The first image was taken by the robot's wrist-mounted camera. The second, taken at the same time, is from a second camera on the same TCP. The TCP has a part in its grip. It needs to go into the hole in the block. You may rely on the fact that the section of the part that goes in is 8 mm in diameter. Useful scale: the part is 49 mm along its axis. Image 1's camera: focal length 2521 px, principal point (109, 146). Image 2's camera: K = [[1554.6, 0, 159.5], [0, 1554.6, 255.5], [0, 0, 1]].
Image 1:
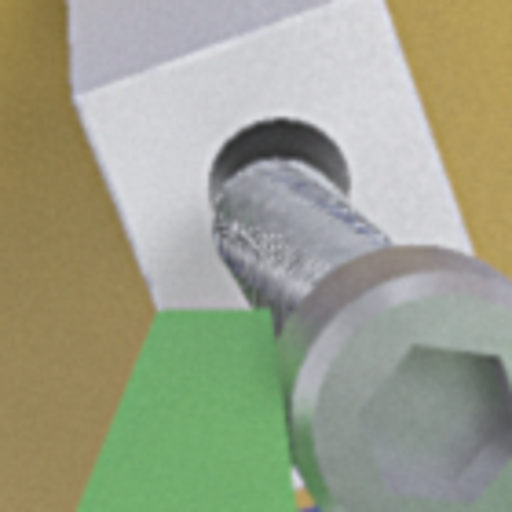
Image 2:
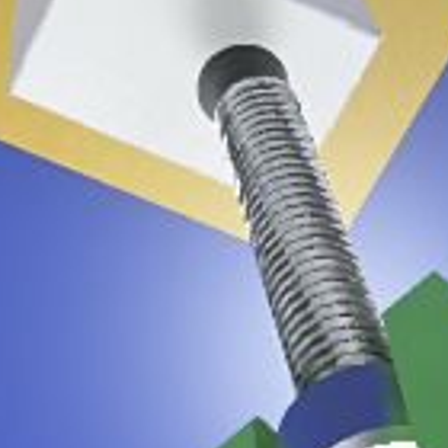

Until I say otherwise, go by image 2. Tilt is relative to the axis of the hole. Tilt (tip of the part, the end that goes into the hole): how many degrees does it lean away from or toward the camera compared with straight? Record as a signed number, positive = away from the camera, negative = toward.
-10°

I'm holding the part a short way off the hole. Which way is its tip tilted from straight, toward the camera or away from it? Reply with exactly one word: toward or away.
toward

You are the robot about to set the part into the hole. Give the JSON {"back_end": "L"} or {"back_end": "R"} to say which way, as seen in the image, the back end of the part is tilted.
{"back_end": "R"}

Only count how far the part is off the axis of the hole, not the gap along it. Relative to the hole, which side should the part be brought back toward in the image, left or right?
Left
